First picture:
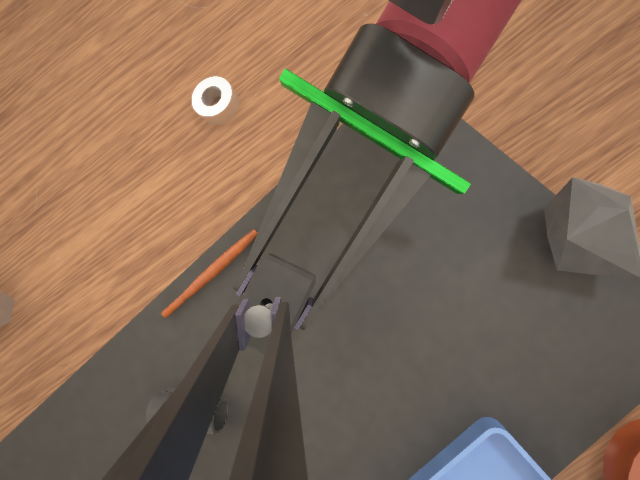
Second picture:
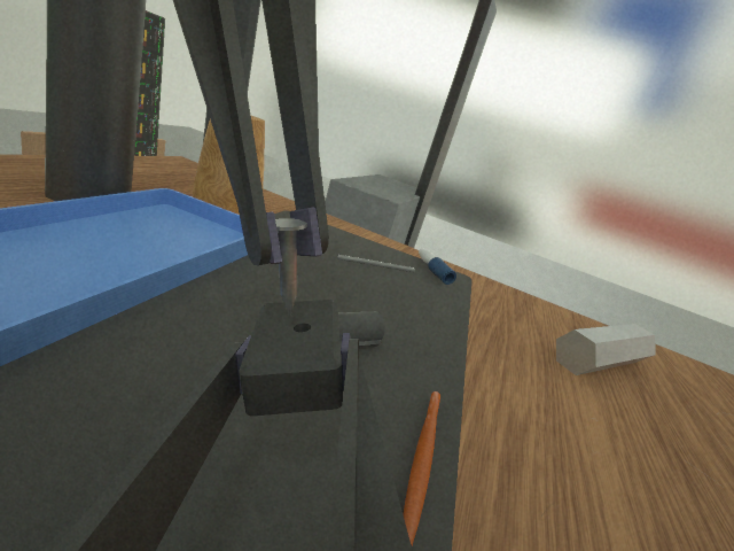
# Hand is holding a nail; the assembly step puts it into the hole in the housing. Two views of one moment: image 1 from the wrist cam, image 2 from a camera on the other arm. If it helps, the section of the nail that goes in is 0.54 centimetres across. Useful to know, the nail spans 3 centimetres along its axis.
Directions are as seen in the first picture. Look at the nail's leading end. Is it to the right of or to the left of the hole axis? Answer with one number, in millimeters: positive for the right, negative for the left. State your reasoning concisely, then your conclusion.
Tip at [273, 306], hole at [266, 304]
Gap along the axis ≈ 5.7 mm
Pushed straight in, it lands at [274, 303]
Its miss has a component of 8.3 px to the right
Scale that way ≈ 2.12 px/mm
Offset = 8.3 / 2.12 = 3.9 mm
Answer: 3.9
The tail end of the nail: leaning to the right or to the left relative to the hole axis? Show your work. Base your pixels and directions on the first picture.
Tip at [273, 306]
20 mm back along its center line: [264, 315]
If it were straight, that would be at [267, 315]
The difference has a component of 3.5 px to the left
At about 2.54 px/mm, that's 3.5 / 2.54 = 1.4 mm
Its tail end leans asin(1.4 / 20) = 4° that way, so its tip points to the right
Answer: Left
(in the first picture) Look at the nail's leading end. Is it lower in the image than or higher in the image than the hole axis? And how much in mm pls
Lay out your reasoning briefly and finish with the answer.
Tip at [273, 306], hole at [266, 304]
Gap along the axis ≈ 5.7 mm
Pushed straight in, it lands at [274, 303]
Its miss has a component of 0.4 px toward the top of the picture
Scale that way ≈ 2.12 px/mm
Offset = 0.4 / 2.12 = 0.2 mm
Answer: Higher, 0.2 mm
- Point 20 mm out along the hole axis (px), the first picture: [260, 313]
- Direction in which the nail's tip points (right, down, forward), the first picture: [0.04, 0.01, 1.00]
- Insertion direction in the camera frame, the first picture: [-0.03, 0.01, 1.00]
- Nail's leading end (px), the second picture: [289, 315]
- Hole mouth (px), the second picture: [302, 327]
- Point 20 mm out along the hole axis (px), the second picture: [297, 270]
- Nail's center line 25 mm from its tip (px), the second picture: [287, 238]
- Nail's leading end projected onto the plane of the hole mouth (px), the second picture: [291, 331]
